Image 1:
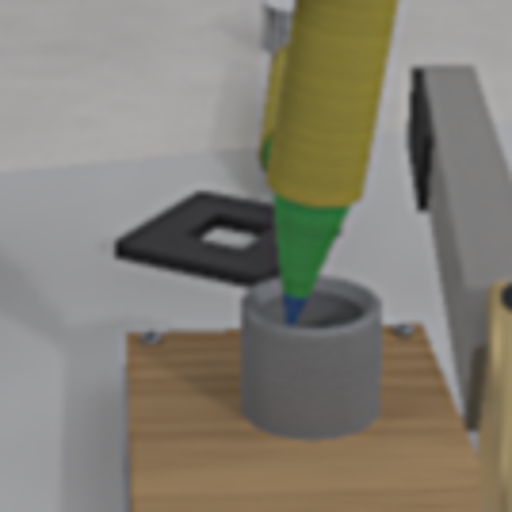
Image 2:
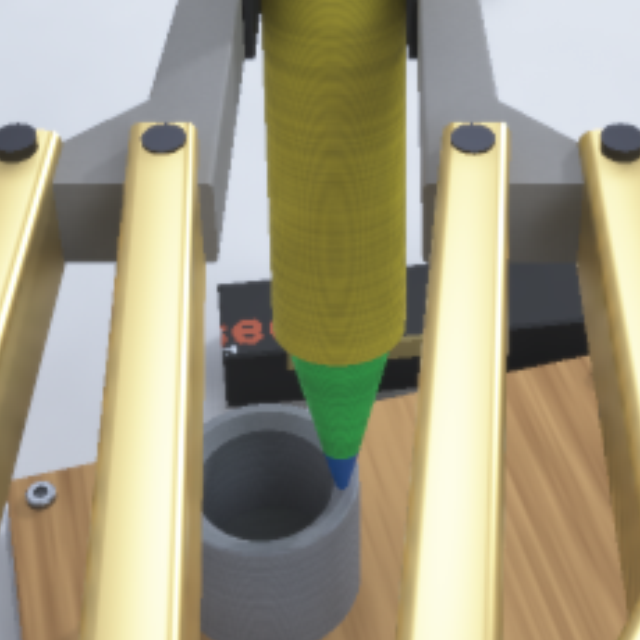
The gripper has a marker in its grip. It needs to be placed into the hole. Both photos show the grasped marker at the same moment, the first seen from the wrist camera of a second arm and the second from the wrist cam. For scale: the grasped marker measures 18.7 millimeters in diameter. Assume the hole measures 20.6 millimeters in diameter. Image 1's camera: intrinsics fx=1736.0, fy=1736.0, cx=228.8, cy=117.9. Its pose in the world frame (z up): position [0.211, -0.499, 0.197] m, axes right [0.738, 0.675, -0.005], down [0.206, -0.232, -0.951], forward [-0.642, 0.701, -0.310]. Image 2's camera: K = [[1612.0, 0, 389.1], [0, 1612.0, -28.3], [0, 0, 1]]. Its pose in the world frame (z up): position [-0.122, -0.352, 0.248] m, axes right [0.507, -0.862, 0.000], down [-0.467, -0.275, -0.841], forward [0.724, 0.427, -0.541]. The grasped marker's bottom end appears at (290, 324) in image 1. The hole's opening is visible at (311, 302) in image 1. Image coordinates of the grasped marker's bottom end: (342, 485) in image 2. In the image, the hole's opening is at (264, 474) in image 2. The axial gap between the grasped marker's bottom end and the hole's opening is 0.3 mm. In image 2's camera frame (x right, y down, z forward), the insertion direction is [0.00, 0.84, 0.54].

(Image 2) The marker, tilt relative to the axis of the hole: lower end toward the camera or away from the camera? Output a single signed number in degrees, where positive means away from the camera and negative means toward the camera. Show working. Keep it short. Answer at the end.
If it were straight, the marker would be seen about 40° from end-on
It's seen about 48° from end-on
Its upper end leans 48 - 40 = 8° away from the camera, so its lower end points toward the camera
Answer: -8
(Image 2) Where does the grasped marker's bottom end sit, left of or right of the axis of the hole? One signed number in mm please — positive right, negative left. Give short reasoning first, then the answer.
Lower end at (342, 485), hole at (264, 474)
Gap along the axis ≈ 0.3 mm
Pushed straight in, it lands at (342, 486)
Its miss has a component of 77.2 px right
Scale that way ≈ 6.75 px/mm
Offset = 77.2 / 6.75 = 11.4 mm
Answer: 11.4
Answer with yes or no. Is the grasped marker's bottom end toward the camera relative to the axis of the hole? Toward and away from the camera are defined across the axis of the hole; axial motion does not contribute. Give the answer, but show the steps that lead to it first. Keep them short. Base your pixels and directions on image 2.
Image 2: lower end at (342, 485), hole at (264, 474)
Image 1: lower end at (290, 324), hole at (311, 302)
Let g be the gap along the axis, d the offset away from image 2's camera, and s the offset to the right in image 2
s ≈ 11.4 mm
In image 2 it looks -2.5 mm out along the axis: 0.64 g + 0.76 d - 0.03 s = -2.5
In image 1 it looks -4.3 mm out along the axis: 0.91 g - 0.03 d - 0.41 s = -4.3
Solving: g = 0.3 mm, d = -3.1 mm
Answer: yes
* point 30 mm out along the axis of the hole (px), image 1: (312, 160)
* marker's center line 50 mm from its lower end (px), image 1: (332, 81)
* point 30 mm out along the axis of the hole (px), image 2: (255, 329)
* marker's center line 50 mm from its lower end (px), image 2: (337, 195)
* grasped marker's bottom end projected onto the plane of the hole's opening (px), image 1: (290, 325)
